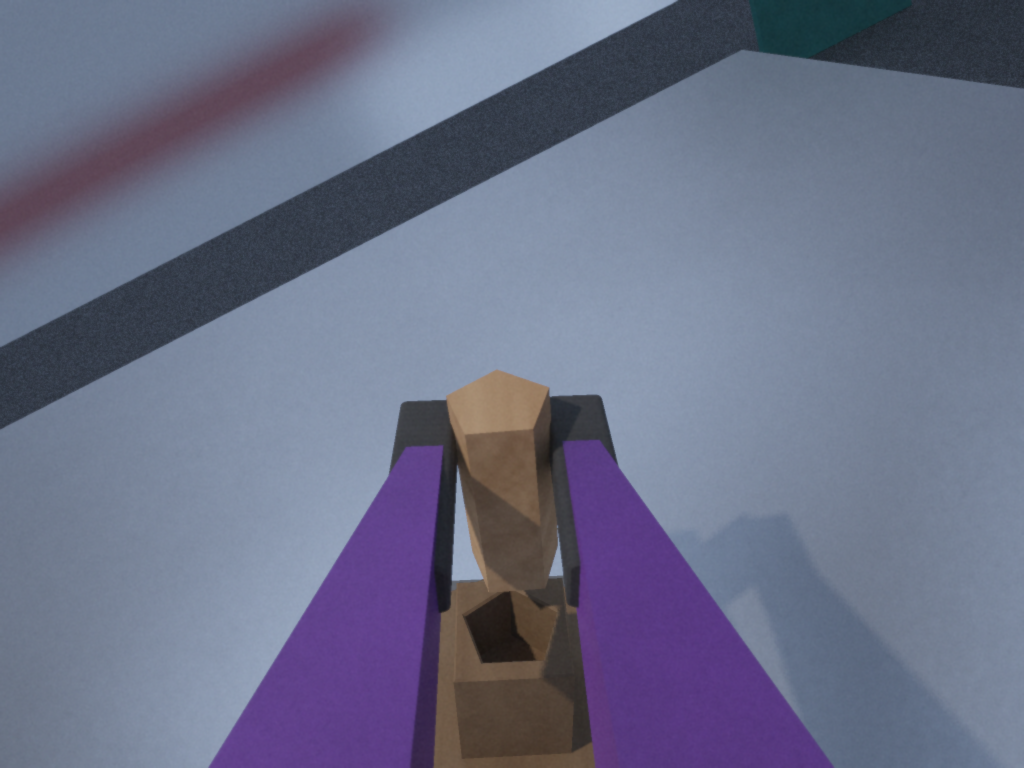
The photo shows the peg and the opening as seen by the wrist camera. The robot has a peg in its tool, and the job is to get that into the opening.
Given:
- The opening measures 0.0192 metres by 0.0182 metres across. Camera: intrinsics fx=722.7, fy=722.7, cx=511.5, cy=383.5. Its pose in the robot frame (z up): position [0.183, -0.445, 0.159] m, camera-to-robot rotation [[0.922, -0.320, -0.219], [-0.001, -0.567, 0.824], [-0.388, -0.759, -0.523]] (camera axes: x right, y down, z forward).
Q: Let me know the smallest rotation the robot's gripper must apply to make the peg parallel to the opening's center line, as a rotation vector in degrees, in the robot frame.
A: [-4, 3, 1]
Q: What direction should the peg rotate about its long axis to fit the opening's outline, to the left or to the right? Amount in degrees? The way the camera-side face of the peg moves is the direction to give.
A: 1° right
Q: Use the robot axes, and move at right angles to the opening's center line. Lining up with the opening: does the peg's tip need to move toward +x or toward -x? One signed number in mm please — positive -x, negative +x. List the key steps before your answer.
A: Move to the right ≈ -1.2 mm, along [0.93, 0.02, -0.37]
Move away from the viewer ≈ -7.6 mm, along [-0.02, 1.00, -0.01]
x: -1.2 × 0.93 + -7.6 × -0.02 = -1.0 mm
Answer: 1.0
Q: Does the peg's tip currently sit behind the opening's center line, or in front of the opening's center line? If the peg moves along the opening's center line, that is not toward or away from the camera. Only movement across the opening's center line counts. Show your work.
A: Tip at (515, 559), opening at (511, 625)
Gap along the axis ≈ 10.9 mm
Pushed straight in, it lands at (516, 595)
Its miss has a component of 29.7 px away from the viewer
Scale that way ≈ 3.91 px/mm
Offset = 29.7 / 3.91 = 7.6 mm
Answer: behind
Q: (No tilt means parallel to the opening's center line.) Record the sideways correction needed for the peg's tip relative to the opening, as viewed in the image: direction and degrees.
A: Left, 3°
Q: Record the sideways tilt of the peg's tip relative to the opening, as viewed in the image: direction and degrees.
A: Right, 3°
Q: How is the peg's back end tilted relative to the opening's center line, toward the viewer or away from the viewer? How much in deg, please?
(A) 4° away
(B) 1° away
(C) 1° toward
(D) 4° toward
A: D
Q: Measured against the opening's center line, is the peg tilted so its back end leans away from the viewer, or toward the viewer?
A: toward
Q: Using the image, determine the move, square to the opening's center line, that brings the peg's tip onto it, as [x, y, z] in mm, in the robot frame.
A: [-0.9, -7.6, 0.5]
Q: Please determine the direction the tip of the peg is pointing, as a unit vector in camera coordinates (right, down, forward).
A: [0.08, 0.79, 0.61]
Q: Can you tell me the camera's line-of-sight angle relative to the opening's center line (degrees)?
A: 38
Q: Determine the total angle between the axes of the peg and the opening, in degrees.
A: 5
